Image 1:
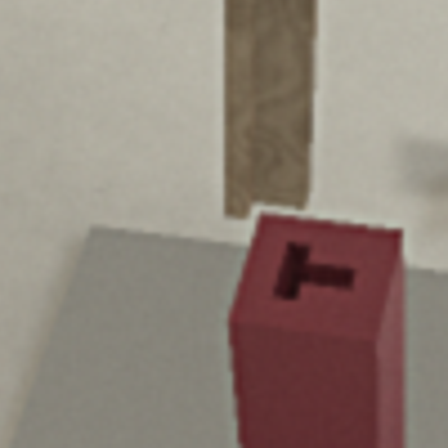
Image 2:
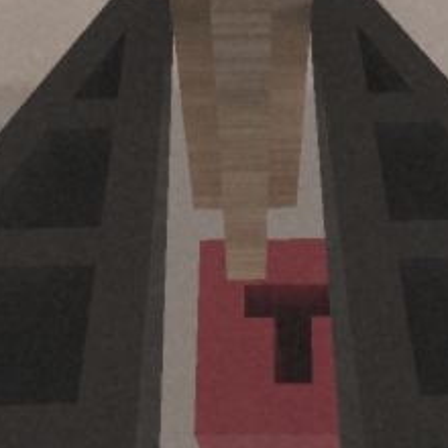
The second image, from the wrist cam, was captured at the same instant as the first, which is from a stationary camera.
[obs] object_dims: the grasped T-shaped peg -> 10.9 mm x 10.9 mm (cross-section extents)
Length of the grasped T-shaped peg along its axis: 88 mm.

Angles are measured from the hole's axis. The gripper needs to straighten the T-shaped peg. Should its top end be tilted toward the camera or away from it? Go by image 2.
away
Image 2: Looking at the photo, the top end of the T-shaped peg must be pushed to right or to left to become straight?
left
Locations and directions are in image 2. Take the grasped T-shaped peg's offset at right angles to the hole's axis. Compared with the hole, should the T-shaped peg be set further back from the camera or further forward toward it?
Further forward
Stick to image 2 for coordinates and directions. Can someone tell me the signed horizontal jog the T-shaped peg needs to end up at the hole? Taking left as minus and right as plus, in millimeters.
+3 mm
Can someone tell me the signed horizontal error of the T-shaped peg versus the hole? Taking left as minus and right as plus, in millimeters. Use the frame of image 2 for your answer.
-3 mm
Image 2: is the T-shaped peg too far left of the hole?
yes
